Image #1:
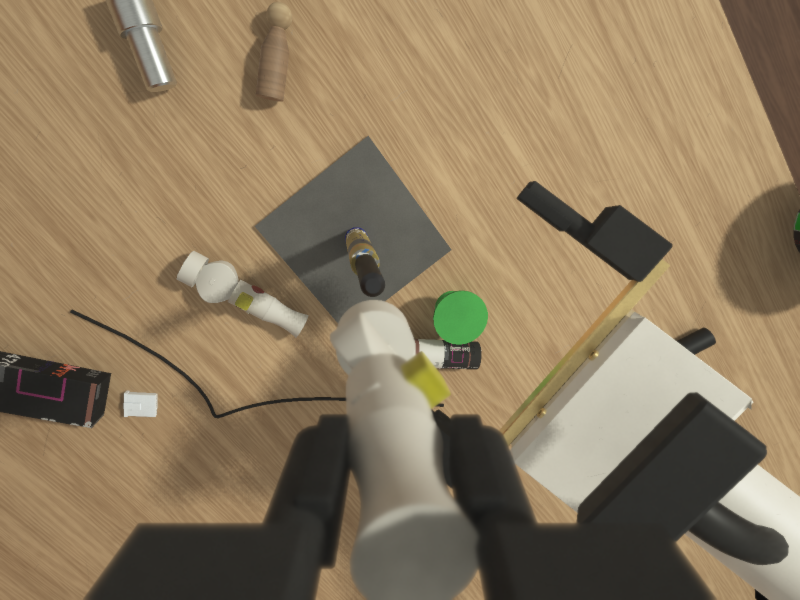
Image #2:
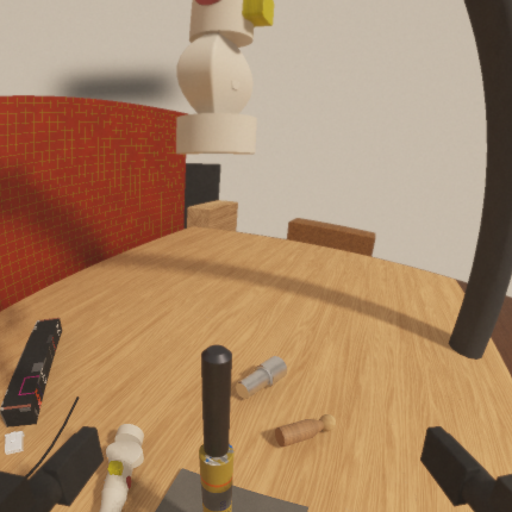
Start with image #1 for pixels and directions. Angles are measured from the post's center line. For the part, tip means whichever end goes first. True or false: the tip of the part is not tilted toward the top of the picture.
False
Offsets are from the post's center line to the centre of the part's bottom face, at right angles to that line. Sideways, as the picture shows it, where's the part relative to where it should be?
Too far left
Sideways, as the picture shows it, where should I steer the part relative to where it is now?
Further right
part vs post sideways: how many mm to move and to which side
5.1 mm, right
